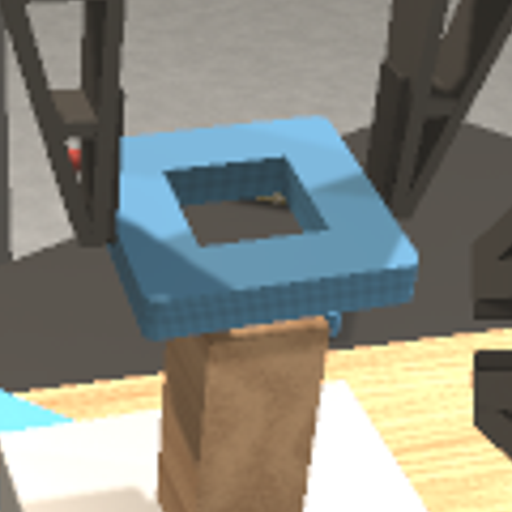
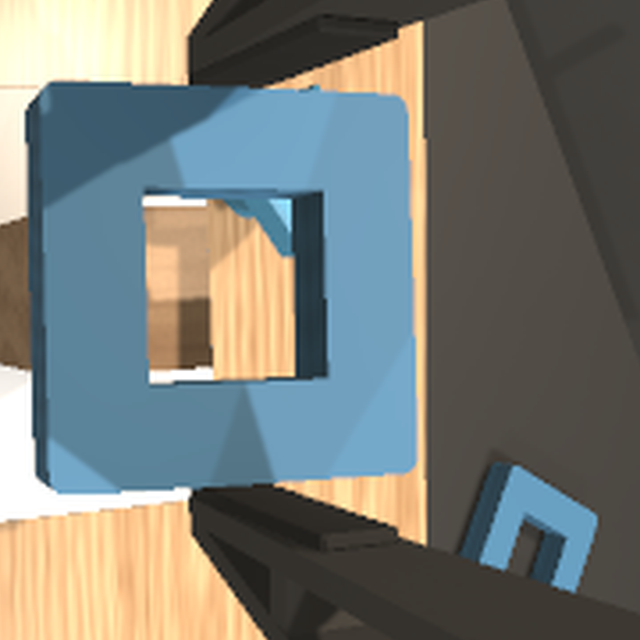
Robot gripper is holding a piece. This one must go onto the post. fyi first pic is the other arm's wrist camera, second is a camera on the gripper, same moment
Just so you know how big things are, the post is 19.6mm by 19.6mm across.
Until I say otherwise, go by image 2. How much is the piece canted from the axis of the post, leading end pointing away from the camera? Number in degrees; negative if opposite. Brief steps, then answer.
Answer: If it were straight, the piece would be seen about 26° from end-on
It's seen about 23° from end-on
Its rear end leans 26 - 23 = 3° towards the camera, so its leading end points away from the camera
Answer: 3
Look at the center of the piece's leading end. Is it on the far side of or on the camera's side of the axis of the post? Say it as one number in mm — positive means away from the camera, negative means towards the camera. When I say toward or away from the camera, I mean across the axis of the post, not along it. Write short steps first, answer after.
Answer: Image 2: leading end at (210,289), post at (134,289)
Image 1: leading end at (241,238), post at (249,299)
Let g be the gap along the axis, d the offset away from image 2's camera, and s the offset downward in image 2
s ≈ 0.3 mm
In image 2 it looks 8.6 mm out along the axis: 0.37 g + 0.93 d = 8.6
In image 1 it looks 9.3 mm out along the axis: 0.82 g + 0.52 d + 0.22 s = 9.3
Solving: g = 7.2 mm, d = 6.4 mm
Answer: 6.4
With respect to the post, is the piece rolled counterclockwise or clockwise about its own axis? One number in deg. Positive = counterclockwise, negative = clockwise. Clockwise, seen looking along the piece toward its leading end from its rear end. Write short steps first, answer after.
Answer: Across its leading end, its midline runs from (205,103) to (216,475)
Matched to the post, that would run from (201,103) to (220,475)
So it's rolled about 2° clockwise
Answer: -2
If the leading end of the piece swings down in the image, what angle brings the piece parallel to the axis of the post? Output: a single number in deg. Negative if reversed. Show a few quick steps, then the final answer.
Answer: Leading end at (210,289)
10 mm back along its center line: (248,284)
If it were straight, that would be at (254,287)
The difference has a component of 3.5 px up in the image
At about 9.71 px/mm, that's 3.5 / 9.71 = 0.4 mm
Its rear end leans asin(0.4 / 10) = 2° that way, so its leading end points down in the image
Answer: -2
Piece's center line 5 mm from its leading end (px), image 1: (243,212)
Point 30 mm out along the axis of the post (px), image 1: (267,129)
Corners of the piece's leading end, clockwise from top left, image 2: (24,96), (371,109), (381,464), (33,487)
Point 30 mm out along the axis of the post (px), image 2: (261,284)
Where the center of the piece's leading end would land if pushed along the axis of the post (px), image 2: (183,290)
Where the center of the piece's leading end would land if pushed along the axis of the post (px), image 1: (237,277)
